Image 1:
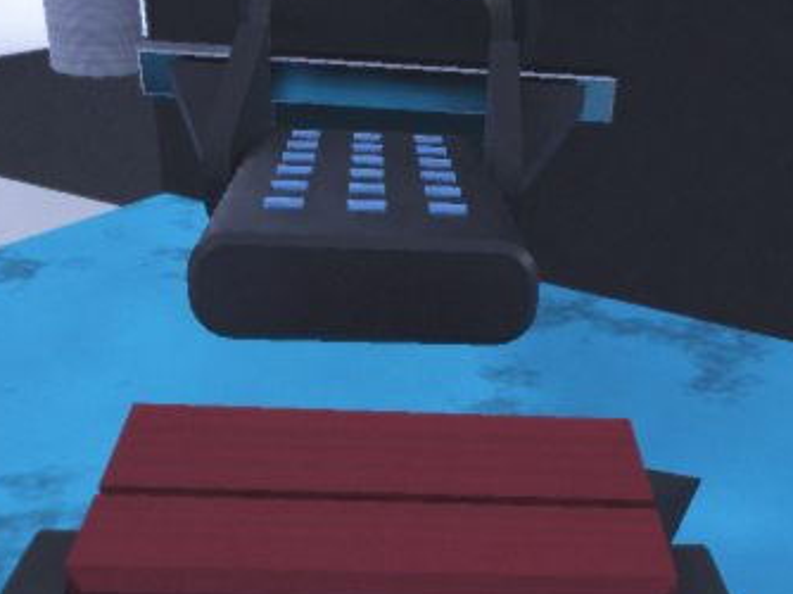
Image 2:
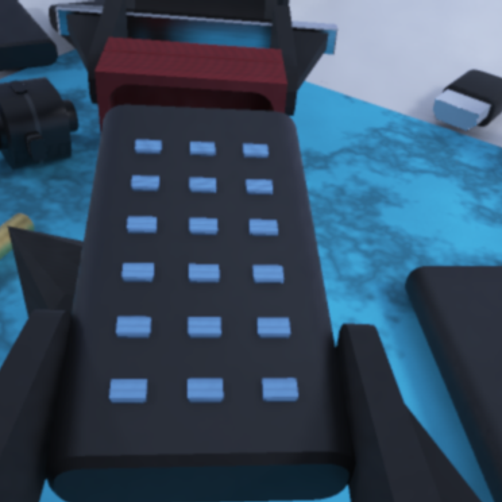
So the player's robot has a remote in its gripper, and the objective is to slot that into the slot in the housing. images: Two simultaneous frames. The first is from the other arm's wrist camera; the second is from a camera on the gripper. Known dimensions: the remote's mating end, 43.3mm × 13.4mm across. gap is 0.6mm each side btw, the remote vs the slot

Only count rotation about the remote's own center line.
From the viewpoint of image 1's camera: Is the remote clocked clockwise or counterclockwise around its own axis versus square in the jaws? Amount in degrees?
0°
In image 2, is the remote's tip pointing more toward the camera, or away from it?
away
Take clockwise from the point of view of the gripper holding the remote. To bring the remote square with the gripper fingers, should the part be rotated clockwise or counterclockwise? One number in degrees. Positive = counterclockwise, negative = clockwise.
0
